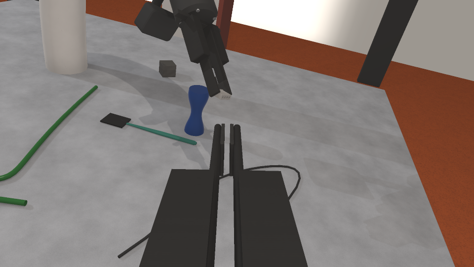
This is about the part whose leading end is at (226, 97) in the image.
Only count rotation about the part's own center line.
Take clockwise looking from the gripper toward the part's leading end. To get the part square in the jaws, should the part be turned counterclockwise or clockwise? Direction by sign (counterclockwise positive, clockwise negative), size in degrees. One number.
5
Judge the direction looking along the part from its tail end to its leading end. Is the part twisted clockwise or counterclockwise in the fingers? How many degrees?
clockwise, 5°
